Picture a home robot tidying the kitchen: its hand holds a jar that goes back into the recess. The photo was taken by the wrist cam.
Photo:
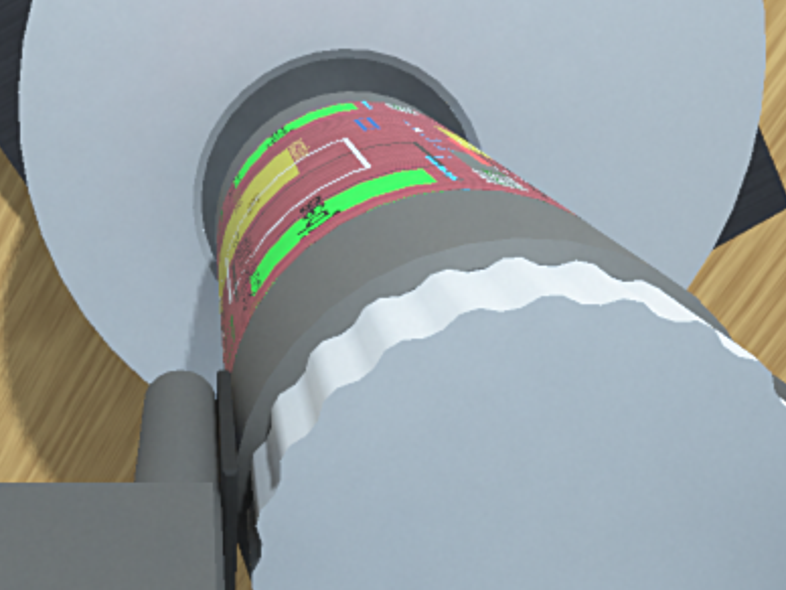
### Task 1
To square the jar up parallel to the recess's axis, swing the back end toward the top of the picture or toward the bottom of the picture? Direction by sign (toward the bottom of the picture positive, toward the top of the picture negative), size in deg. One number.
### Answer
0

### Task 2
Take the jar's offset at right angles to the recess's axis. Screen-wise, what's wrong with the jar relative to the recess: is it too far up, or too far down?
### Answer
It's too far down on the screen.

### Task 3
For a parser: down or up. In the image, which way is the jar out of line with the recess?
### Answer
down

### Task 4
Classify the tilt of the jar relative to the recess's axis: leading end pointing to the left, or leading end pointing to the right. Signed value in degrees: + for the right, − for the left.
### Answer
1

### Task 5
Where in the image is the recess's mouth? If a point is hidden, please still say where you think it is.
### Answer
(339,202)

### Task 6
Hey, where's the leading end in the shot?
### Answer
(344,223)

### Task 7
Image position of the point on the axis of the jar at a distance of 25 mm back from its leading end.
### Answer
(360,252)

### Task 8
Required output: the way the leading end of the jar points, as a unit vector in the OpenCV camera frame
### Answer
[0.00, -0.37, 0.93]

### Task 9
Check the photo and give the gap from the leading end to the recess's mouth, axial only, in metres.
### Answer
0.0136

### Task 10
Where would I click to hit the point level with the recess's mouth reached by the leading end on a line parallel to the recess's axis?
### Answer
(335,209)
